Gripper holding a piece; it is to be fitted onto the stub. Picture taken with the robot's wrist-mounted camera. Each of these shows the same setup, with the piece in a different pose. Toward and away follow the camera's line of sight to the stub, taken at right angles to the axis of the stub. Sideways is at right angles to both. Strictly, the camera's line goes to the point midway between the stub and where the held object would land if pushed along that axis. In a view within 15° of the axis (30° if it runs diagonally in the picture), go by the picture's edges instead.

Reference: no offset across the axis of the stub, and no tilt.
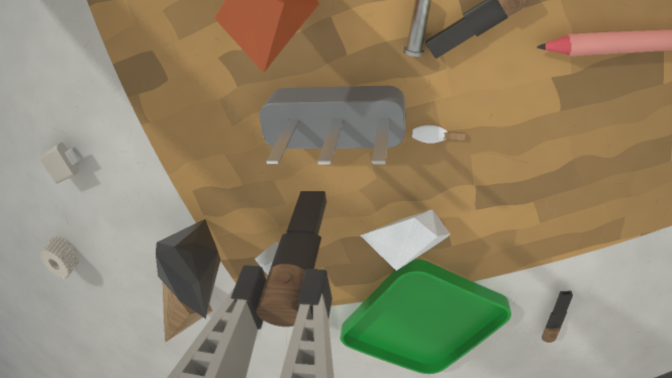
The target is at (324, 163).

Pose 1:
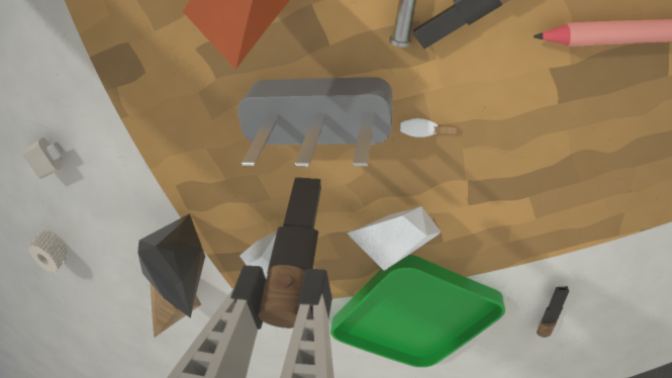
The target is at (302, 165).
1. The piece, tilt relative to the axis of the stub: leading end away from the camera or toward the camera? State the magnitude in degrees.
4.5 degrees toward
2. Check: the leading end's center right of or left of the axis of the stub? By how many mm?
4.5 mm right
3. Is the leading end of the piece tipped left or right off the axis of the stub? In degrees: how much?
3.3 degrees left
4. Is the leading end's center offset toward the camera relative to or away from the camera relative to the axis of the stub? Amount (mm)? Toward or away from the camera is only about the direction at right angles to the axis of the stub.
2.8 mm toward
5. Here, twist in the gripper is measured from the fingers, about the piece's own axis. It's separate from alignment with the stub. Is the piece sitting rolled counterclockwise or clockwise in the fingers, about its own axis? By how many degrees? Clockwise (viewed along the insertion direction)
5.4 degrees clockwise
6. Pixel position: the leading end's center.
(308, 182)

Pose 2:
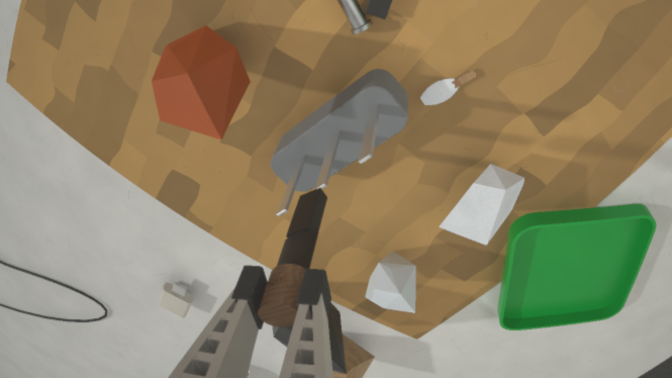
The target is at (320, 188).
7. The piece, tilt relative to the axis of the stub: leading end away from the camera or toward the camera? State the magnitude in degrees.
2.8 degrees away
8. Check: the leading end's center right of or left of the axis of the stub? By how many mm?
1.7 mm left
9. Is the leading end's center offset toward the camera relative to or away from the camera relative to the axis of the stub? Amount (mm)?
1.1 mm toward
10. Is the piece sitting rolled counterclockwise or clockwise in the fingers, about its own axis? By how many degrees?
25.0 degrees counterclockwise
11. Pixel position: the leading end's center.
(313, 196)

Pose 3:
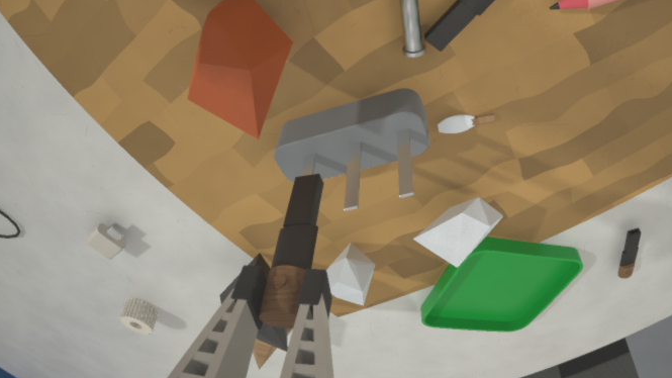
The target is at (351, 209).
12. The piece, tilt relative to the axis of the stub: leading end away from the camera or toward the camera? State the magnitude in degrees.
1.1 degrees toward
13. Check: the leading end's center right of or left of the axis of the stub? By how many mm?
17.8 mm left
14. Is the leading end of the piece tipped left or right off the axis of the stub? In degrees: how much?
2.3 degrees right
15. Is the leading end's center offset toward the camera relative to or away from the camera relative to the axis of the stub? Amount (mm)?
16.6 mm toward
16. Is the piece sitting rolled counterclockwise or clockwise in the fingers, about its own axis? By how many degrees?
11.0 degrees counterclockwise
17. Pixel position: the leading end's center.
(309, 179)

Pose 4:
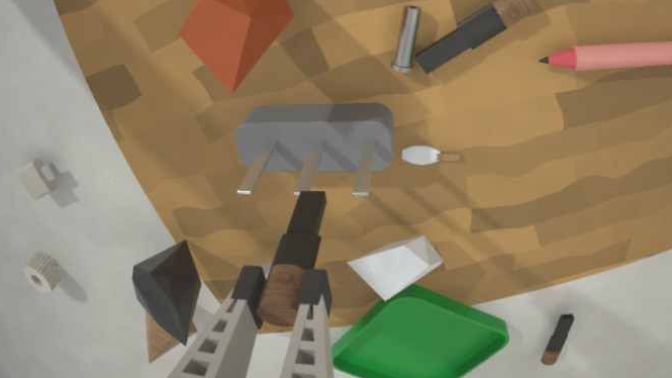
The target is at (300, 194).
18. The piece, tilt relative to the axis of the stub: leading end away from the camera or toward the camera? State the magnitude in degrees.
0.0 degrees
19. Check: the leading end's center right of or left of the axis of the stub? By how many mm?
5.3 mm right
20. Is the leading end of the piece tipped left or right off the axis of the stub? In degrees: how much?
0.0 degrees
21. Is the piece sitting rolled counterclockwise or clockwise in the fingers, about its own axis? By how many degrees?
0.0 degrees
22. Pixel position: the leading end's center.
(313, 196)

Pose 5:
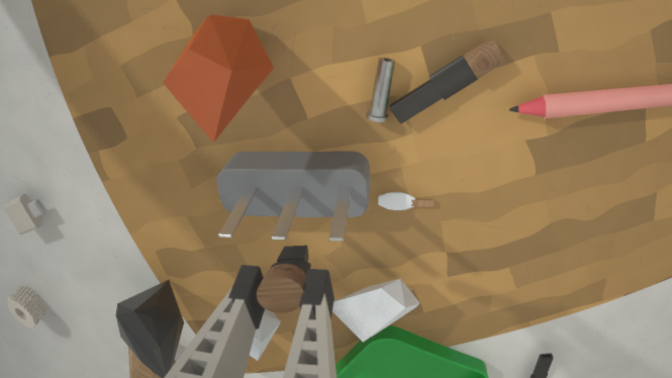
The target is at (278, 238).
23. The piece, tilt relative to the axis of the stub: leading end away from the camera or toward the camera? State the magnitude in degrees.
26.8 degrees away
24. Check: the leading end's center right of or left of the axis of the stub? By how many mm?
8.7 mm right
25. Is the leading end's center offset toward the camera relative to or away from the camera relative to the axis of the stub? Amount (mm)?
2.0 mm away
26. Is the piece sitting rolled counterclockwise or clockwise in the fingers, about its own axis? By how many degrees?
3.0 degrees counterclockwise
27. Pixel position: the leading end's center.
(296, 252)
